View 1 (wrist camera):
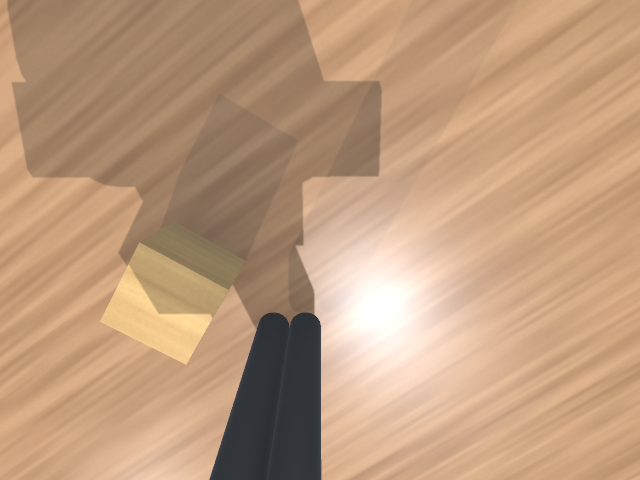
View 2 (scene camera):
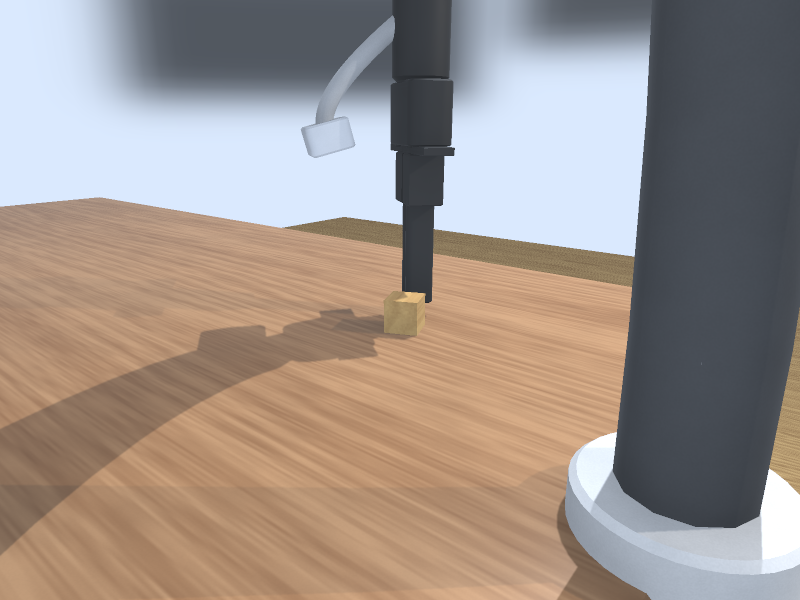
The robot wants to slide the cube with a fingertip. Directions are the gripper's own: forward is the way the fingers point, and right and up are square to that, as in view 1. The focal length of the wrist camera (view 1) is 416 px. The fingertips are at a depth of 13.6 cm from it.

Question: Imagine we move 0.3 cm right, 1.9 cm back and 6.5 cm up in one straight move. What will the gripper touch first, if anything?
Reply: Nothing

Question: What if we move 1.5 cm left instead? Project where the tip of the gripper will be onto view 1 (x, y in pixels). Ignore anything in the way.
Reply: (245, 344)

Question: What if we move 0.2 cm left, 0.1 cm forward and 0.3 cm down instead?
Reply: (284, 349)

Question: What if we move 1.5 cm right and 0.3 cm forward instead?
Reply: (334, 340)

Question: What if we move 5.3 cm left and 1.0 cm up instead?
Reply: (125, 317)

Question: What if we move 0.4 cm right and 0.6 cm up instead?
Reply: (303, 326)

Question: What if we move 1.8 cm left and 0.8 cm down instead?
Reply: (237, 366)
